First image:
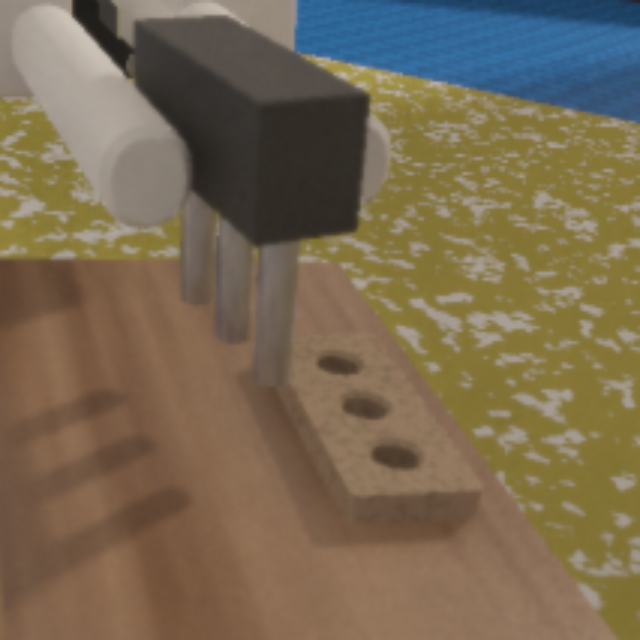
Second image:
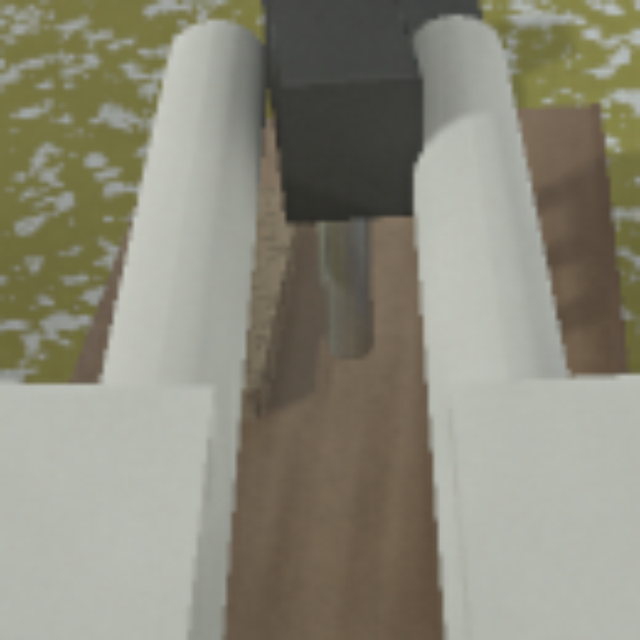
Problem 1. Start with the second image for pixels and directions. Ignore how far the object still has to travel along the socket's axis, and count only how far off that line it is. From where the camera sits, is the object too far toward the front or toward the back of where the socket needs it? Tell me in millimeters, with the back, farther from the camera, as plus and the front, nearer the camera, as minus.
-12 mm
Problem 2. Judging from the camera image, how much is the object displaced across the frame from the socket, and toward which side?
15 mm toward the right
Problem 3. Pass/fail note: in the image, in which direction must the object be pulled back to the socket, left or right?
Left
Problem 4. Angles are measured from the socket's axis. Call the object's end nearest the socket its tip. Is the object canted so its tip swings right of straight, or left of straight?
Left
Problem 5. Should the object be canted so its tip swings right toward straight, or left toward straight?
Right
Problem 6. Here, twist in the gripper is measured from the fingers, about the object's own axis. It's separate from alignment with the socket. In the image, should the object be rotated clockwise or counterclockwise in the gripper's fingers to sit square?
clockwise
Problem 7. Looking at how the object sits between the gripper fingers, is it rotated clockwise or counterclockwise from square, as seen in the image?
Counterclockwise
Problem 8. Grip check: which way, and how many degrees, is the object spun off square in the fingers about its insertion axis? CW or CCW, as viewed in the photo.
CCW 6°
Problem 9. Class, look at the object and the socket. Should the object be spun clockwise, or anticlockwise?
clockwise
